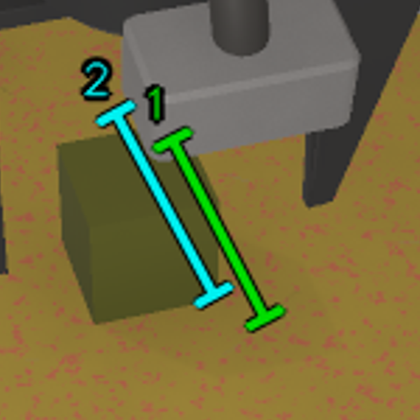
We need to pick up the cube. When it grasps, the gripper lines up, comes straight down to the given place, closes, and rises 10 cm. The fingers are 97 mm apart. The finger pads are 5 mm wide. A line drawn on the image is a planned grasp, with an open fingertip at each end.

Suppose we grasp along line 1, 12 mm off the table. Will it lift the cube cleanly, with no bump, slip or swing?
No
